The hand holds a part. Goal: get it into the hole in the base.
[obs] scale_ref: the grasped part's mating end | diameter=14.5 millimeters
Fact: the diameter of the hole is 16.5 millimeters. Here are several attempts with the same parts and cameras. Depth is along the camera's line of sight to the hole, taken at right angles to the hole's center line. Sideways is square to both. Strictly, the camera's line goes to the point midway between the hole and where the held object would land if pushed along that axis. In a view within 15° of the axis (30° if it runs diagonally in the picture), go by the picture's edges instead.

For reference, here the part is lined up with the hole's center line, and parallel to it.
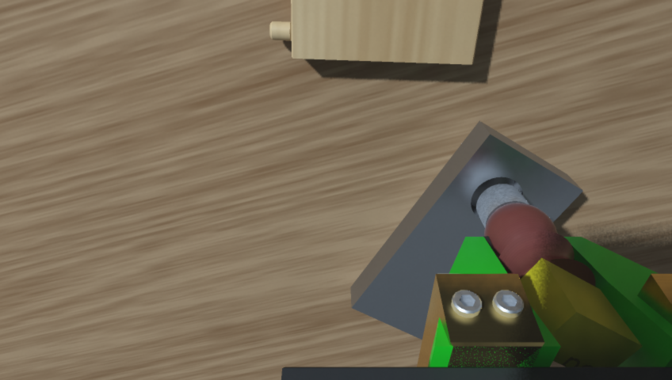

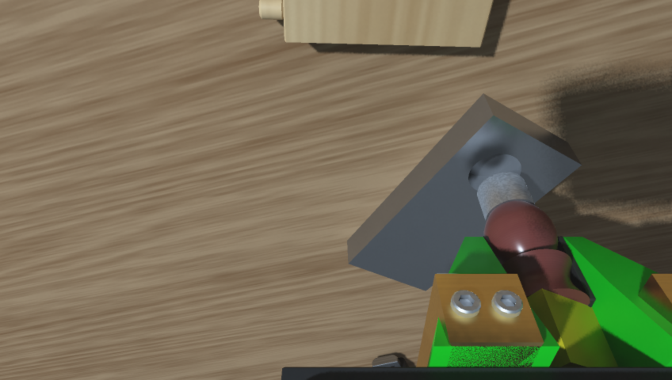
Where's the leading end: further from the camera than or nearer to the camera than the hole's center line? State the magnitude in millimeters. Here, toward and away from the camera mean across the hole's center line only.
nearer, 0.3 mm
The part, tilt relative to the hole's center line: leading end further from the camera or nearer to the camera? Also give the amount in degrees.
nearer, 2.2 degrees
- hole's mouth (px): (494, 174)
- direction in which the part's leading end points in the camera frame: [-0.03, -0.72, 0.70]
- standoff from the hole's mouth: 6.8 mm

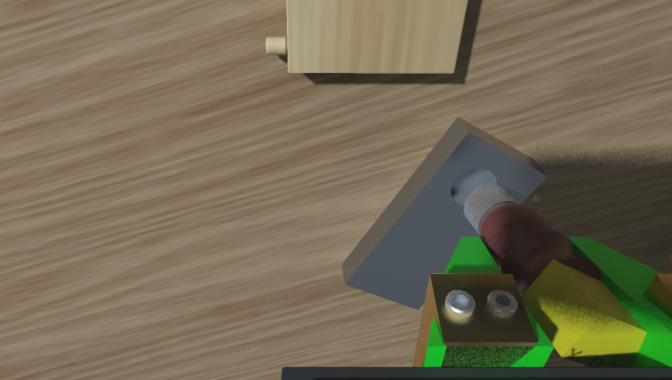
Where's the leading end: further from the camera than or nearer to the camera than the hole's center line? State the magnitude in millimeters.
nearer, 8.5 mm
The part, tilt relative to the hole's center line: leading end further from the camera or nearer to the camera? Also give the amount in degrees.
further, 3.7 degrees
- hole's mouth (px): (473, 187)
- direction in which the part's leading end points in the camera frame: [-0.16, -0.47, 0.87]
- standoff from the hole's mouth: 18.8 mm

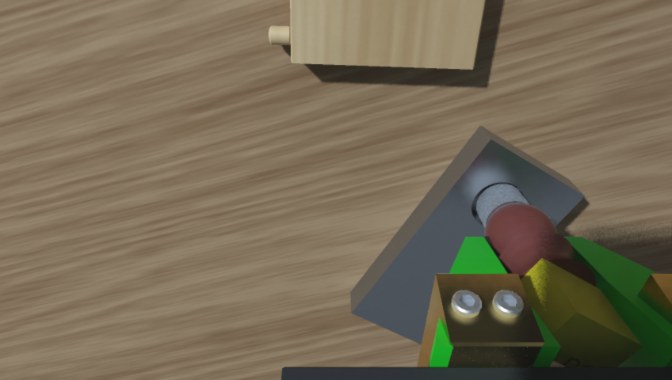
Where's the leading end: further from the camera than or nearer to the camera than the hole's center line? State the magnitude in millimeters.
nearer, 0.7 mm
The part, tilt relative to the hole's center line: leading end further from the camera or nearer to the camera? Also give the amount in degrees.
nearer, 0.1 degrees
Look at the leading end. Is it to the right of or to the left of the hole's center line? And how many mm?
right, 0.6 mm
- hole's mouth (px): (497, 205)
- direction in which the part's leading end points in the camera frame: [0.00, -0.48, 0.88]
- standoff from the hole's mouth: 0.2 mm

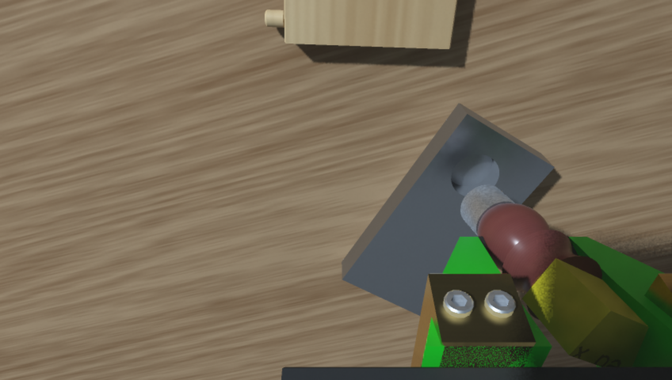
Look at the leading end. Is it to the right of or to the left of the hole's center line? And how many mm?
left, 2.8 mm
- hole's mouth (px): (475, 176)
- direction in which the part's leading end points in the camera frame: [-0.20, -0.46, 0.87]
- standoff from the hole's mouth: 17.1 mm

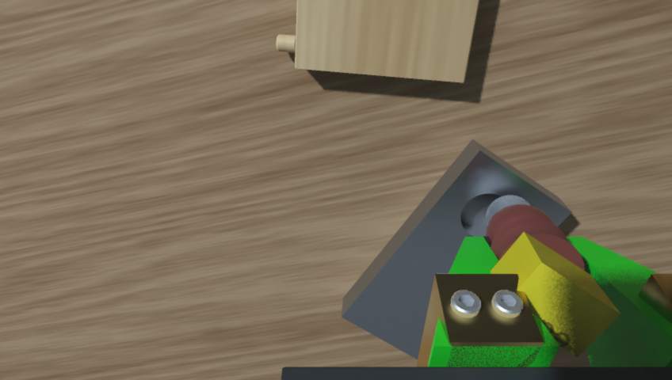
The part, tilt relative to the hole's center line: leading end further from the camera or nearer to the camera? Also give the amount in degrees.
further, 10.5 degrees
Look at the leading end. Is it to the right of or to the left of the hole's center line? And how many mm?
right, 6.2 mm
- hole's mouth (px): (486, 216)
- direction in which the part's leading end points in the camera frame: [0.18, -0.26, 0.95]
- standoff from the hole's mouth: 3.4 mm

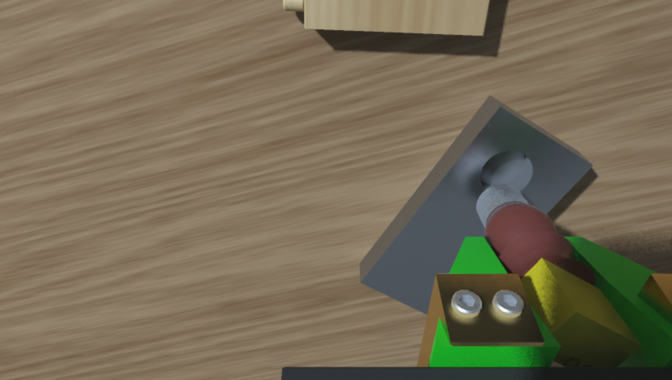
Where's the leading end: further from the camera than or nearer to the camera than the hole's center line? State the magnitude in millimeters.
further, 3.8 mm
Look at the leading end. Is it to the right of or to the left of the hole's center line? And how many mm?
left, 6.5 mm
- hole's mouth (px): (506, 174)
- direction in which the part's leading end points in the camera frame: [0.00, -0.48, 0.88]
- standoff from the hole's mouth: 6.7 mm

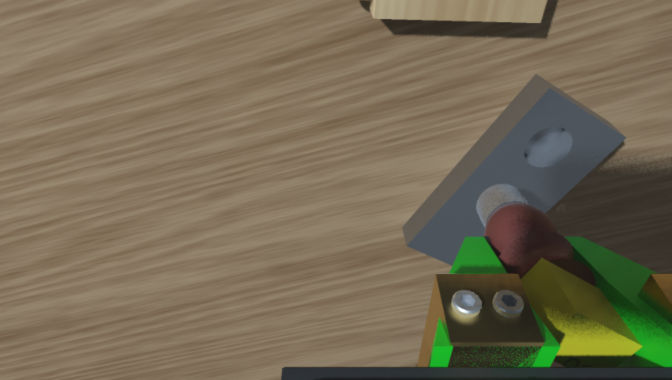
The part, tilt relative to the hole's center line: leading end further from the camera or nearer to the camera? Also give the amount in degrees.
further, 7.7 degrees
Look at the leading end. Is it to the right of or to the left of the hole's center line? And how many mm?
left, 22.3 mm
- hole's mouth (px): (548, 147)
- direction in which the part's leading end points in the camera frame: [0.00, -0.48, 0.88]
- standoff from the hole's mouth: 23.3 mm
